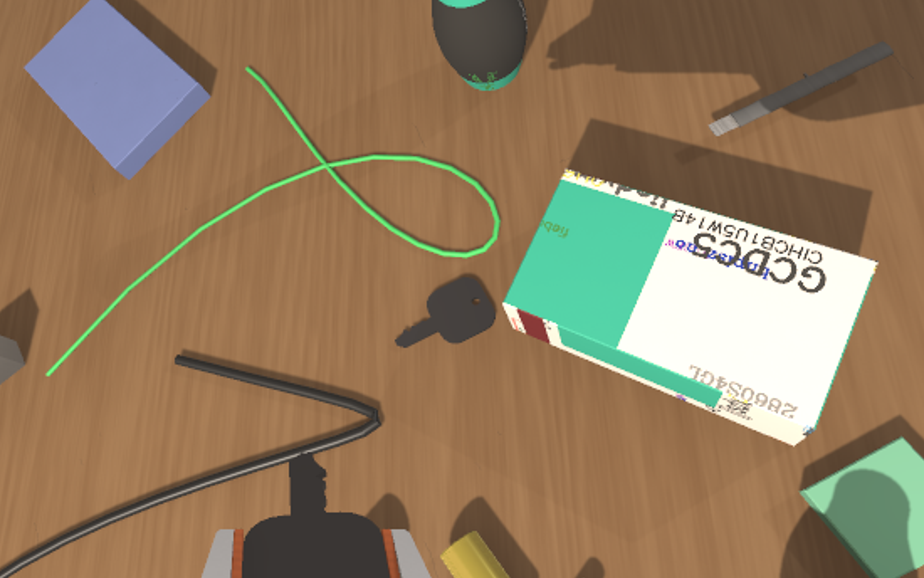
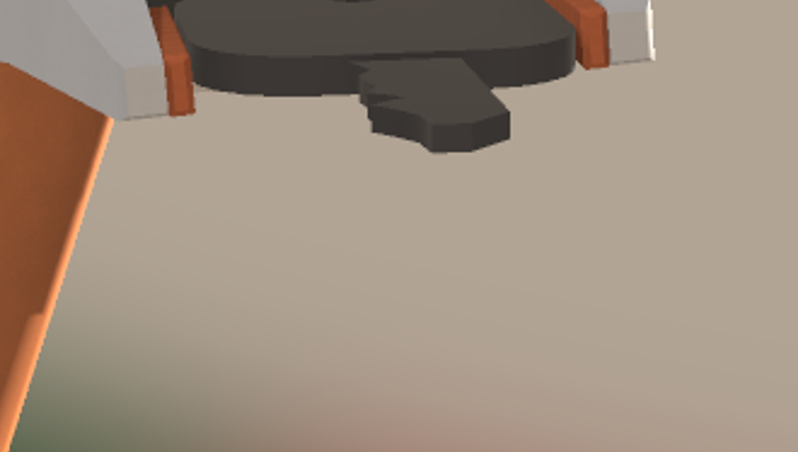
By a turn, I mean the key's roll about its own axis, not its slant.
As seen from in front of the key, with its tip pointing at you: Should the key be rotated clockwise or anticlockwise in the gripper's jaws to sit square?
anticlockwise

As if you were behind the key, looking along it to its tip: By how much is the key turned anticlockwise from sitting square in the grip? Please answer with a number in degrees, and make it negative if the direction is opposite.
4

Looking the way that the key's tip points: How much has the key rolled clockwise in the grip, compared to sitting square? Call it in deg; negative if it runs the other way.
-4
